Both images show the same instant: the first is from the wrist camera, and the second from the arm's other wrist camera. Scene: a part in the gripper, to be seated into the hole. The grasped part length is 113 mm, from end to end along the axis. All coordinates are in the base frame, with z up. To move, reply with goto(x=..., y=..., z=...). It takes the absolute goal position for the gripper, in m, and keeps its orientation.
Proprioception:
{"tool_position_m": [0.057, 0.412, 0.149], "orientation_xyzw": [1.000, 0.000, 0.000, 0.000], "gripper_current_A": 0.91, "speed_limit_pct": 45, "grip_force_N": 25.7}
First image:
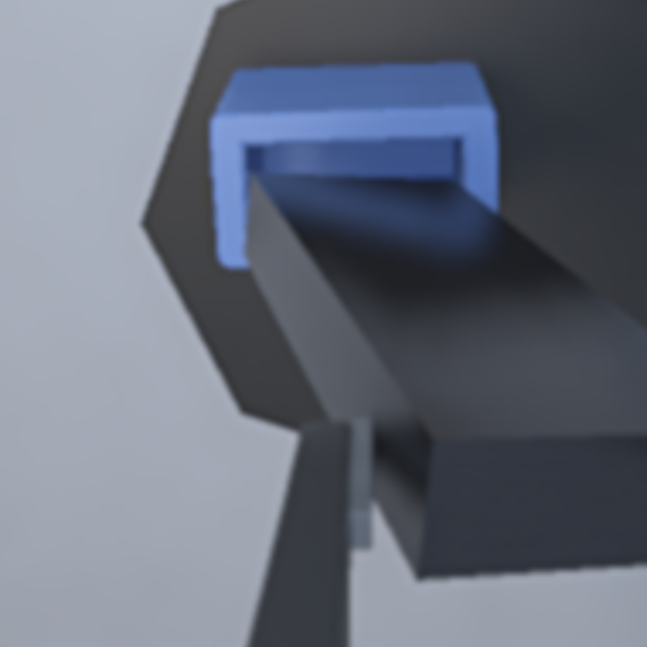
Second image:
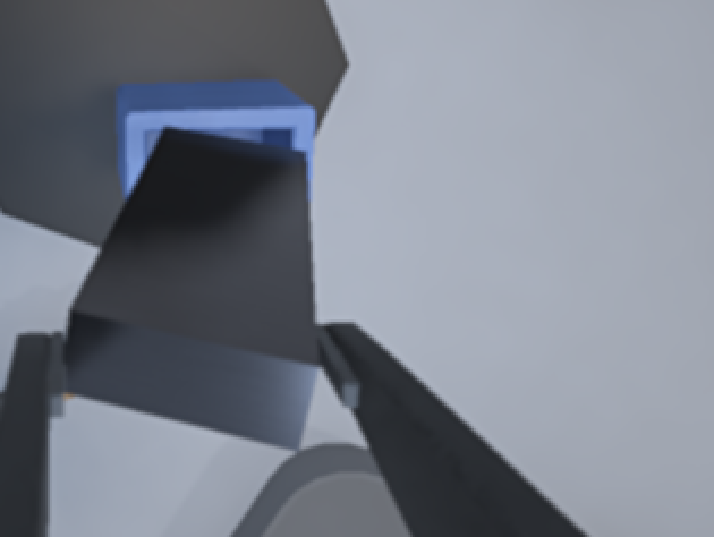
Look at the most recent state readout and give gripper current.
0.91 A
